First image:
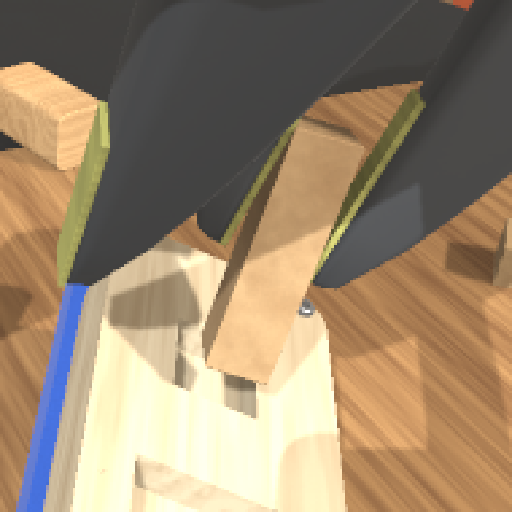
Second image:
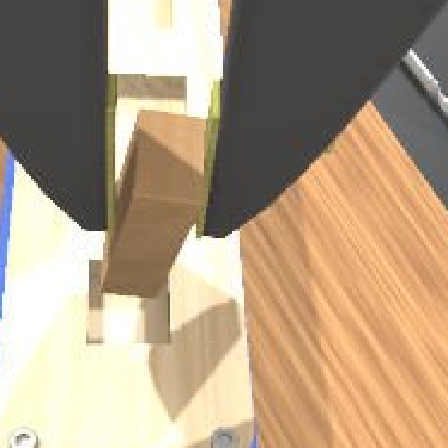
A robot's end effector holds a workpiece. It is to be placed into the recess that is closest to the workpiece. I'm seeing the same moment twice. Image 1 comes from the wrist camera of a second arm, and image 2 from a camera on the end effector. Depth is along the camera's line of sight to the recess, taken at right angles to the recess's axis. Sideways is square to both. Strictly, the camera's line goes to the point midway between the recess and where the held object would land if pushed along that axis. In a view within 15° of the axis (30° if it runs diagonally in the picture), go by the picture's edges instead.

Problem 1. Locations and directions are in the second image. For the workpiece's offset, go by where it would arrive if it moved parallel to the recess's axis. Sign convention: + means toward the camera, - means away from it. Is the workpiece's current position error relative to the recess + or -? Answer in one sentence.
The error is -.

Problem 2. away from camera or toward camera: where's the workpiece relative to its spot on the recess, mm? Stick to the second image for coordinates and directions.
away from camera, 5.1 mm

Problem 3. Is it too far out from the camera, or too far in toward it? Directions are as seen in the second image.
Too far out from the camera, 5.1 mm.

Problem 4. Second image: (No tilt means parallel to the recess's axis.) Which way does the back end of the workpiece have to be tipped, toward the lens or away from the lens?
Away from the lens

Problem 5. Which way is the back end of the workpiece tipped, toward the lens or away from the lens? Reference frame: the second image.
Toward the lens

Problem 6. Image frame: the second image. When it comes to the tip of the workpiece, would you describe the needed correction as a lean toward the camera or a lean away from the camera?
Toward

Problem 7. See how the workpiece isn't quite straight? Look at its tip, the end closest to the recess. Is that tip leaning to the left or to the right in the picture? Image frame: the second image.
Left

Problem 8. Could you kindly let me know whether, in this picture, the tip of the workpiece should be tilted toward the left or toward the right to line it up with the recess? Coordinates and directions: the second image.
The tip should be tilted toward the right.
